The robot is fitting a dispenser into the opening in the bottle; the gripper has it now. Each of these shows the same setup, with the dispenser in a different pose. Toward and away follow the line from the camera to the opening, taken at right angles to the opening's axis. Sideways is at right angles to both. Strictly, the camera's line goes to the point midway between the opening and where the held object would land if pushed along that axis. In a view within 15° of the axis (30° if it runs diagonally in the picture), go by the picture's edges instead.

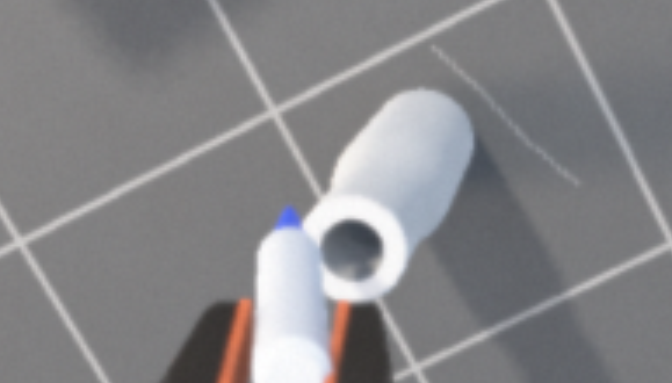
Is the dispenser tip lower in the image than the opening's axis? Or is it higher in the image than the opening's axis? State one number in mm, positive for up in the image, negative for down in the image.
7
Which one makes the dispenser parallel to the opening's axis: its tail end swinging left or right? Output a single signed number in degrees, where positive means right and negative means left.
-10
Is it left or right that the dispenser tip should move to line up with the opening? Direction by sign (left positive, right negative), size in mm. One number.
-6

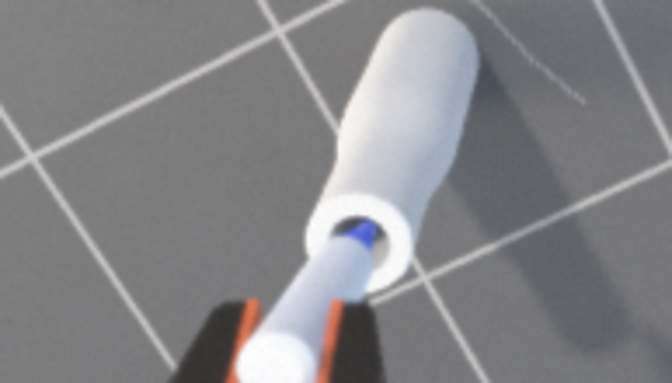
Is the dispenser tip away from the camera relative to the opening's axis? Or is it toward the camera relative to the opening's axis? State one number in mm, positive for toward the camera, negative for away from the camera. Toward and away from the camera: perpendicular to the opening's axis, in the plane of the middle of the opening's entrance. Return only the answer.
8
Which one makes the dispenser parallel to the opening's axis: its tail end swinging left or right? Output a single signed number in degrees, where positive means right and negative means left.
3
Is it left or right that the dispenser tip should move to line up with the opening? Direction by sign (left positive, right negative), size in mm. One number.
0
